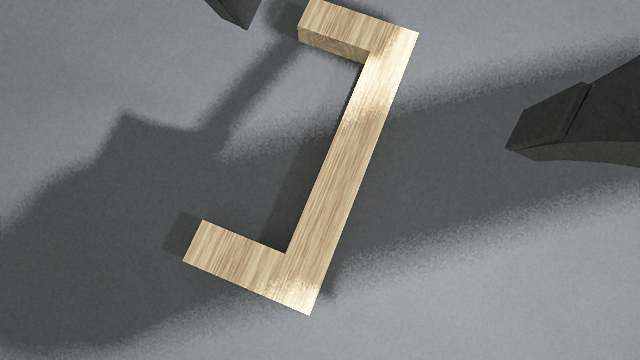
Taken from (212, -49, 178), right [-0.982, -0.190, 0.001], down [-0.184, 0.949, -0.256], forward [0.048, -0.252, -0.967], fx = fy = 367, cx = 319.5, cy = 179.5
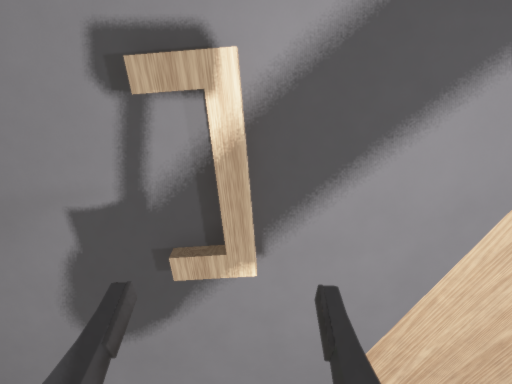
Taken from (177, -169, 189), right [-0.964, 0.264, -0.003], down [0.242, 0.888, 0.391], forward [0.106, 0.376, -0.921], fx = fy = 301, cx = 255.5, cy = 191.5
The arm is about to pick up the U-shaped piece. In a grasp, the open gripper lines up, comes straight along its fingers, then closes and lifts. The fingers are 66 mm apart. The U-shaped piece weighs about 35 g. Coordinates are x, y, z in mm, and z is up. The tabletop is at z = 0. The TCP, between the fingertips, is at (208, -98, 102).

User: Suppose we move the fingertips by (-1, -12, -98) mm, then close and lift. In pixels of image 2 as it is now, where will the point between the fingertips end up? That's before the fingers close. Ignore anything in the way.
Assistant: (236, 170)

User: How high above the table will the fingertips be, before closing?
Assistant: 4 mm

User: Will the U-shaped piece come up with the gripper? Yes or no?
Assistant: Yes

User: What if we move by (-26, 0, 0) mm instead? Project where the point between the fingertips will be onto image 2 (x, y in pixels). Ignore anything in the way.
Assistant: (295, 275)

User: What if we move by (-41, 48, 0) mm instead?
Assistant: (355, 359)

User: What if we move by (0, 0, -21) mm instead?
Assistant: (230, 256)

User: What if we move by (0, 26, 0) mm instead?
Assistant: (245, 339)
